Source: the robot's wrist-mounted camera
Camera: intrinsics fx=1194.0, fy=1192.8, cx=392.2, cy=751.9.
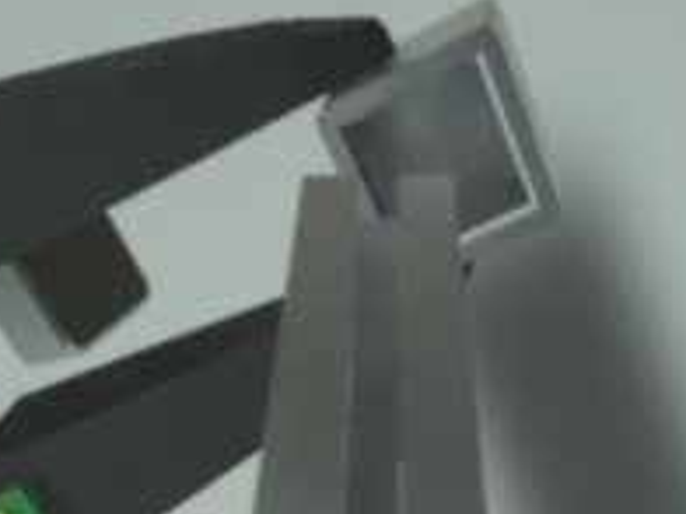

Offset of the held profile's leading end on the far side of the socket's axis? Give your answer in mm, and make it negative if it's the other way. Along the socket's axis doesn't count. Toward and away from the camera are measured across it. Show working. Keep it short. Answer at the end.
Tip at (378, 250), socket at (439, 167)
Gap along the axis ≈ 22.4 mm
Pushed straight in, it lands at (391, 203)
Its miss has a component of 47.3 px to the far side
Scale that way ≈ 7.05 px/mm
Offset = 47.3 / 7.05 = 6.7 mm
So: +6.7
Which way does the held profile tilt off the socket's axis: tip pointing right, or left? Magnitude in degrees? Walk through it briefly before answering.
Tip at (378, 250)
50 mm back along its center line: (374, 437)
If it were straight, that would be at (337, 402)
The difference has a component of 44.1 px right
At about 9.35 px/mm, that's 44.1 / 9.35 = 4.7 mm
Its tail end leans asin(4.7 / 50) = 5° that way, so its tip points left
So: 5° left
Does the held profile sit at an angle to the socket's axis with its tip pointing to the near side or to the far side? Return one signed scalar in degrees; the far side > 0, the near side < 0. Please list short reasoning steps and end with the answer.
If it were straight, the held profile would be seen about 18° from end-on
It's seen about 22° from end-on
Its tail end leans 22 - 18 = 4° to the far side, so its tip points to the near side
So: -4
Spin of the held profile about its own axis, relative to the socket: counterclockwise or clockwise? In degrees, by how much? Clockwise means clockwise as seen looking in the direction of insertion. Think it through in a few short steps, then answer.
Across its tip, its midline runs from (306, 250) to (450, 250)
Matched to the socket, that would run from (314, 281) to (444, 218)
So it's rolled about 26° clockwise
So: 26° clockwise
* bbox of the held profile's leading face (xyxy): [302, 174, 453, 320]
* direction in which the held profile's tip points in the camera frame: [0.00, -0.70, 0.71]
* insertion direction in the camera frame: [0.08, -0.64, 0.76]
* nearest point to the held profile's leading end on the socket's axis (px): (431, 212)
